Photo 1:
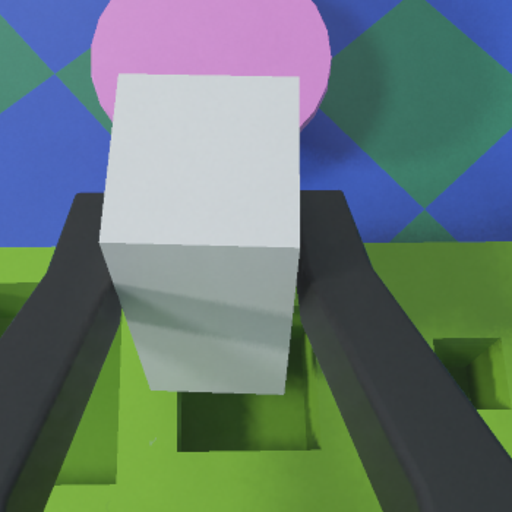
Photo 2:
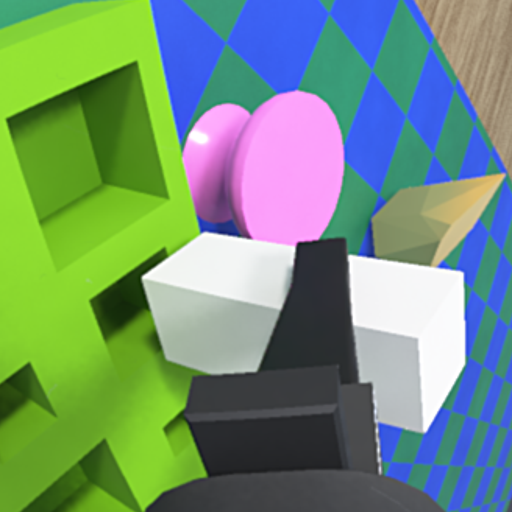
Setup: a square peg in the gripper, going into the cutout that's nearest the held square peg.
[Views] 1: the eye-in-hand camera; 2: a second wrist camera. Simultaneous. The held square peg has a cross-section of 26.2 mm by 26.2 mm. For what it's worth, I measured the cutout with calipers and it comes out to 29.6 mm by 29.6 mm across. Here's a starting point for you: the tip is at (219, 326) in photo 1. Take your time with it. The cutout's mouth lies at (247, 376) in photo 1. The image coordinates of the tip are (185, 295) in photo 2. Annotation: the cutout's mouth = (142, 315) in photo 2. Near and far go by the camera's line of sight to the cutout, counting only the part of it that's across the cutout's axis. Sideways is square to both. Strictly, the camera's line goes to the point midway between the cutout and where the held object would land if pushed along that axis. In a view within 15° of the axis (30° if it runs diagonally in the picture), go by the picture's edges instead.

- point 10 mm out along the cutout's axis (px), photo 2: (166, 324)
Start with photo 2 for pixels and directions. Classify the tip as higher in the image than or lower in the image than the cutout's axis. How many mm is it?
9.5 mm higher
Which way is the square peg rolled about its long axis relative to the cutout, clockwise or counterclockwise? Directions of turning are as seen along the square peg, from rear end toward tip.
clockwise
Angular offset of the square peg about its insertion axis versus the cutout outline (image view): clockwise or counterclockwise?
clockwise
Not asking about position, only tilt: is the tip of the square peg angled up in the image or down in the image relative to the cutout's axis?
down
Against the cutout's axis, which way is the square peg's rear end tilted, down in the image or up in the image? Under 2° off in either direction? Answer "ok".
up
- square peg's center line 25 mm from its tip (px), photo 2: (258, 312)
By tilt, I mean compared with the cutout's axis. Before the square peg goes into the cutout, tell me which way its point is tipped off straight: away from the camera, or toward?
Toward
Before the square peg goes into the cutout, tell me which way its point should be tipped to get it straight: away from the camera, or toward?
Away
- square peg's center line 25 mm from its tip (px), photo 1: (215, 283)
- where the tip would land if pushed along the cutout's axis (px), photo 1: (219, 340)
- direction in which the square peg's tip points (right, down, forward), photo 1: [0.03, 0.54, 0.84]
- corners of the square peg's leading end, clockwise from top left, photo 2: (141, 277), (204, 232), (222, 310), (166, 359)
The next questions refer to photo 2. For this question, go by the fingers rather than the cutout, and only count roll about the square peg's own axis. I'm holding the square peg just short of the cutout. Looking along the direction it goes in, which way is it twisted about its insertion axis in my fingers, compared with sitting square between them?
Clockwise
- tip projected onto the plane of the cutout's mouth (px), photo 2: (155, 284)
